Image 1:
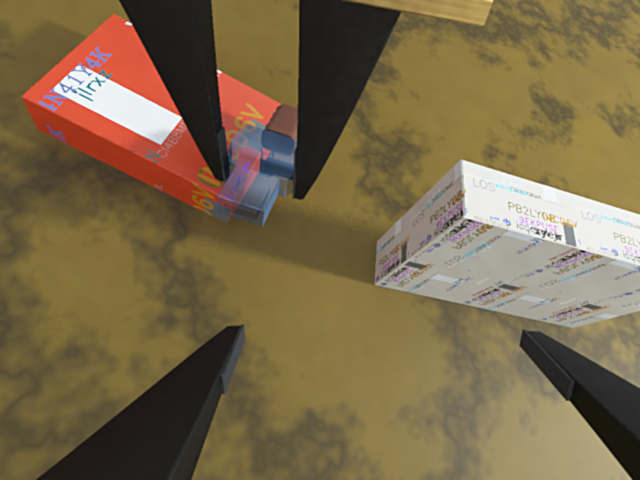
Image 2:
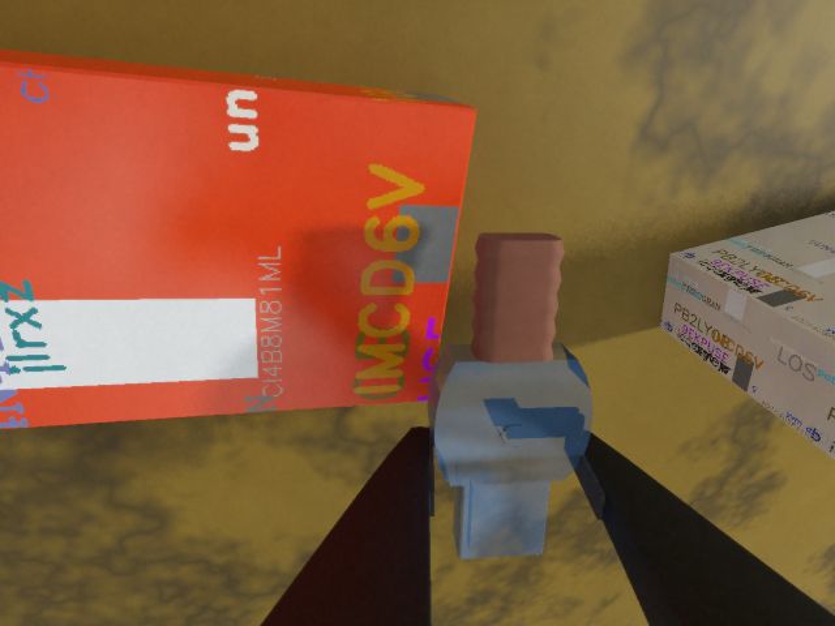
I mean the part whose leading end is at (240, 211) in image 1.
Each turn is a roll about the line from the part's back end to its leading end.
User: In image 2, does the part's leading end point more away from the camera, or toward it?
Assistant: away

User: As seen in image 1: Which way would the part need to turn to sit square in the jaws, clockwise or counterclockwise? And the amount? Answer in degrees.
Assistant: counterclockwise, 6°
